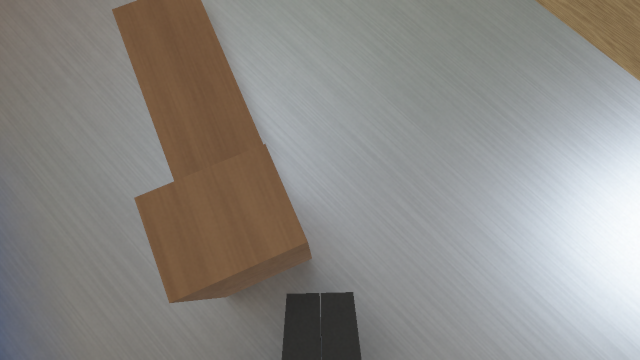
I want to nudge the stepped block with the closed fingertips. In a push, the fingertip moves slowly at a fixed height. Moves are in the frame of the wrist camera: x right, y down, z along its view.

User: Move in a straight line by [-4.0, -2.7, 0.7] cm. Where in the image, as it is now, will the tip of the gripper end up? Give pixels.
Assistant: [214, 235]

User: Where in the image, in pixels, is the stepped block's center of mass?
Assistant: [218, 165]

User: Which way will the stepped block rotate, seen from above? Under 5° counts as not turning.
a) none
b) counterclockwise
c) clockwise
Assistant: c
